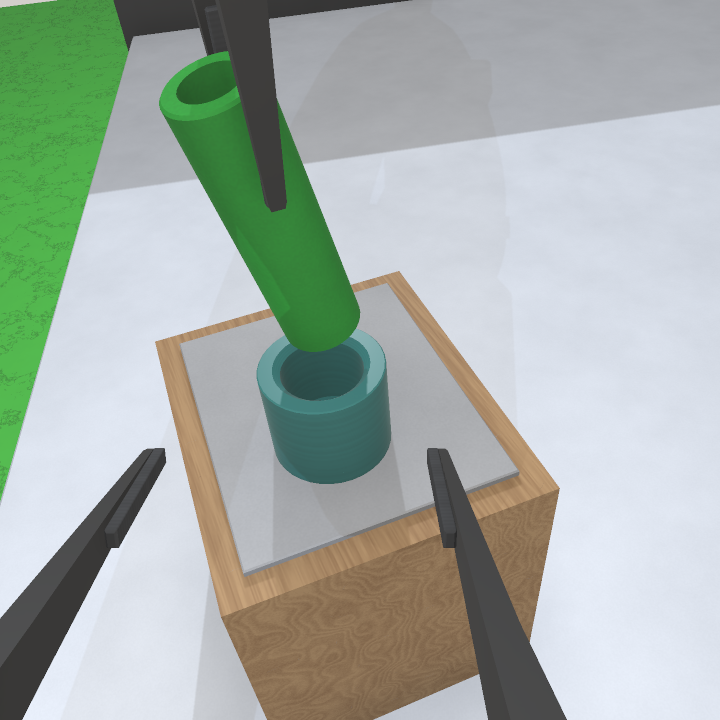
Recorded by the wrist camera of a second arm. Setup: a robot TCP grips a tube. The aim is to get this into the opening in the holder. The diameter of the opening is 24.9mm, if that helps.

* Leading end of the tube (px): (322, 319)
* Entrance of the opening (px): (321, 365)
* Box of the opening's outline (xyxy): [279, 337, 363, 395]
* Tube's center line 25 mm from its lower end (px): (294, 261)
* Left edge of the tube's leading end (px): (284, 330)
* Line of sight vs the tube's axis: 43°
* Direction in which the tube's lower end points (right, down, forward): [0.25, 0.58, 0.78]
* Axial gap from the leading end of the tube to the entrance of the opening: 8 mm
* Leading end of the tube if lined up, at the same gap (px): (317, 343)
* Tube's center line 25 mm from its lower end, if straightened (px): (311, 248)
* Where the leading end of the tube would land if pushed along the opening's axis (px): (325, 341)

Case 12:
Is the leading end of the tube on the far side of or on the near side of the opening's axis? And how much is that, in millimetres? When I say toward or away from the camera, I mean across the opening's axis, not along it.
10 mm to the far side

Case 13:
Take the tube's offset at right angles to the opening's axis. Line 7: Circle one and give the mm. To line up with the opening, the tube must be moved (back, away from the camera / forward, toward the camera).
Forward, toward the camera, 10 mm

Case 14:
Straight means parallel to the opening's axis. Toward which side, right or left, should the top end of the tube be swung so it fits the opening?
right

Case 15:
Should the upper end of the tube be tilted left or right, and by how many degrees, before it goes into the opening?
Right, 11 degrees

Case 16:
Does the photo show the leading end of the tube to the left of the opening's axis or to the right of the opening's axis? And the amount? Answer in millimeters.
2 mm right

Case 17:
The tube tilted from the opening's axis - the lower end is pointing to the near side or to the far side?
Far side

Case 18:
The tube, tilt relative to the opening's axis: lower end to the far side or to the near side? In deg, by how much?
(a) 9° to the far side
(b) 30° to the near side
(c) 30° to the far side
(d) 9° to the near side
a
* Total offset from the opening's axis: 11 mm
